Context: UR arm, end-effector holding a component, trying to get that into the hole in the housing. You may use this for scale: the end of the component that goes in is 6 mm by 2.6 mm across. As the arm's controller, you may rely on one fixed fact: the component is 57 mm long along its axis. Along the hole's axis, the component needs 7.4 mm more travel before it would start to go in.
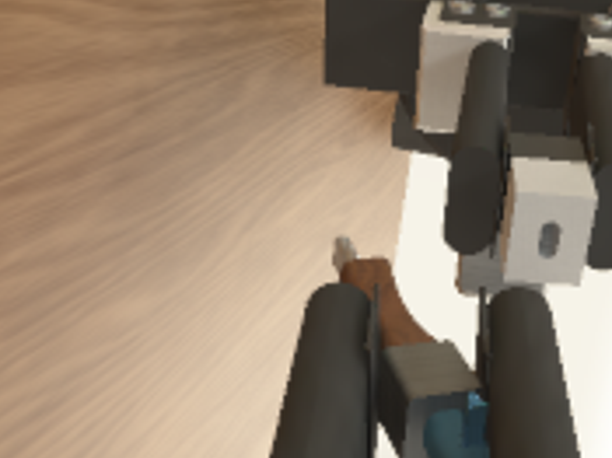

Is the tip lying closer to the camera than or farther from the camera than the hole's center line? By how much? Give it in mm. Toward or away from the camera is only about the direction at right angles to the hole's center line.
Closer, 2 mm

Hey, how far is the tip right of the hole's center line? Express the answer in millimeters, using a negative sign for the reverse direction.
-33

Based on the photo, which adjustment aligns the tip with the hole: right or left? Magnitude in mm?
Right, 33 mm

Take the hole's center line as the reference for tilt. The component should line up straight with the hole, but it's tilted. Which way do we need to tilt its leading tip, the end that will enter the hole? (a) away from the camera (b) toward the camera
a

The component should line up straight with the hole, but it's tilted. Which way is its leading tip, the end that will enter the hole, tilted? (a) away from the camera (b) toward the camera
b

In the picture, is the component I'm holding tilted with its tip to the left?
Yes

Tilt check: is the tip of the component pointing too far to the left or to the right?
left

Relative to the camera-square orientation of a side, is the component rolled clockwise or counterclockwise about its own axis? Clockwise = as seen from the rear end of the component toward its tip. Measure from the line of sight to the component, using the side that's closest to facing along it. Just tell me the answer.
Clockwise

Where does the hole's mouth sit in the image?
(549, 240)

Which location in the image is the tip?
(340, 251)

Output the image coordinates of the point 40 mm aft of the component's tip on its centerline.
(428, 402)

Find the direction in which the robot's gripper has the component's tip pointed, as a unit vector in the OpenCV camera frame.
[-0.34, -0.56, 0.76]

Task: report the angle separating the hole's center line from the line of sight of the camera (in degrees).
29°

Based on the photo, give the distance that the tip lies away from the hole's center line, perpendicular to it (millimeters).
33 mm
